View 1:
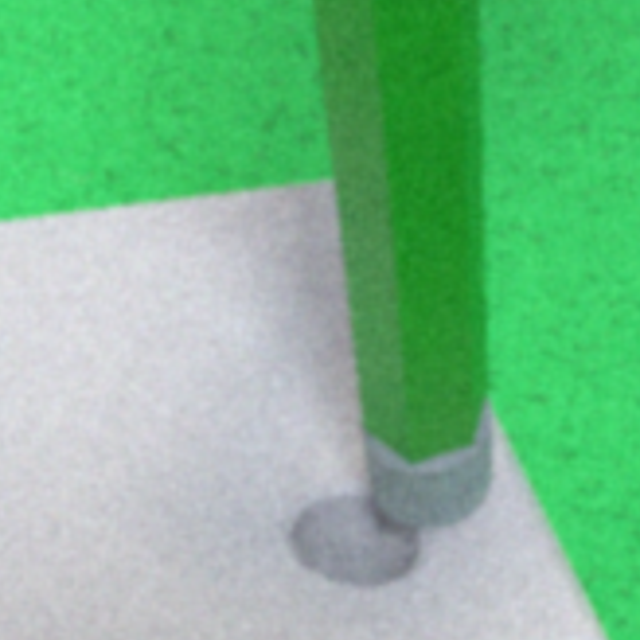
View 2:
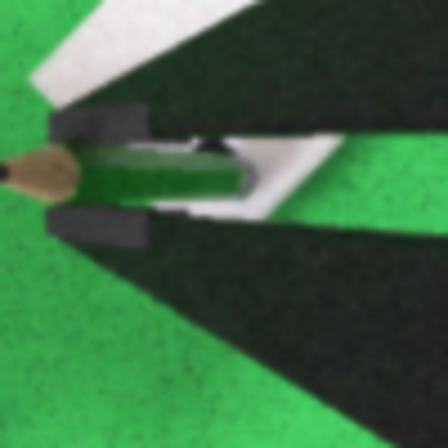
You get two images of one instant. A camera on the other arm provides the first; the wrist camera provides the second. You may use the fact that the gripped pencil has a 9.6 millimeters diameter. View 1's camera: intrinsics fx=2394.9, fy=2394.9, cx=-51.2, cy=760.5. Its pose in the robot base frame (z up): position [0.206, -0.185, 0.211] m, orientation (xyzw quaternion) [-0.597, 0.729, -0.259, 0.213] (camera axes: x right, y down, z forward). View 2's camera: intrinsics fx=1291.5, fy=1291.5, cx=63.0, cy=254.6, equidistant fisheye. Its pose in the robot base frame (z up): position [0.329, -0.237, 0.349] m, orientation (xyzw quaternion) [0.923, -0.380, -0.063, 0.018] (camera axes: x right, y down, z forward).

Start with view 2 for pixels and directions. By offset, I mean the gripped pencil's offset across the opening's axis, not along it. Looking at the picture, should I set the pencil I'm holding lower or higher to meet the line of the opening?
higher

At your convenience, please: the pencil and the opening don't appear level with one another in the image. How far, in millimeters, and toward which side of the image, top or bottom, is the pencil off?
Toward the bottom, 3.3 mm

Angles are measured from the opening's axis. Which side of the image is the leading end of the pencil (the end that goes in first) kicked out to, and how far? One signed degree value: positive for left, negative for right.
-20°

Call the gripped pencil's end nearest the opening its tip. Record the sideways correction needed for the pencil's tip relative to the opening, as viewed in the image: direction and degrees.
Left, 20°

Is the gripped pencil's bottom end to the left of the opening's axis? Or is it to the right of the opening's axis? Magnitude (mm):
right, 4.9 mm

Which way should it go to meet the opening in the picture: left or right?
Left

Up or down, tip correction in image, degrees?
Up 2°

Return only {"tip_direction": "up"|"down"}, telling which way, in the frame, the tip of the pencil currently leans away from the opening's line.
{"tip_direction": "down"}
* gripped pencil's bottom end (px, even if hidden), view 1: (430, 480)
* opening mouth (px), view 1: (357, 531)
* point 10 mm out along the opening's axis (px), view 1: (375, 438)
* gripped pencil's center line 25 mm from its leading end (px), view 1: (418, 303)
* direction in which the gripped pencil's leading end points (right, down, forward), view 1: [0.21, 0.38, 0.90]
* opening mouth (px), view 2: (214, 162)
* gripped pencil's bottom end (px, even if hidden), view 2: (238, 178)
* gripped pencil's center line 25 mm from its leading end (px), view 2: (197, 177)
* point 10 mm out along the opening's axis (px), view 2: (215, 162)
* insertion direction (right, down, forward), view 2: [0.10, -0.08, 0.99]
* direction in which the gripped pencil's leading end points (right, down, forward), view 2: [0.44, -0.05, 0.90]
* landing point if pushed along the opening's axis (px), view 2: (237, 177)
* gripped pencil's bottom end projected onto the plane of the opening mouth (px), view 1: (423, 511)

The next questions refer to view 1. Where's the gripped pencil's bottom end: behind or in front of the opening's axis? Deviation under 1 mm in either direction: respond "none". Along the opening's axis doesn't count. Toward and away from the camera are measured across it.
behind

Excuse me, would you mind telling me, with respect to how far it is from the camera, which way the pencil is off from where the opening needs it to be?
Too far from the camera
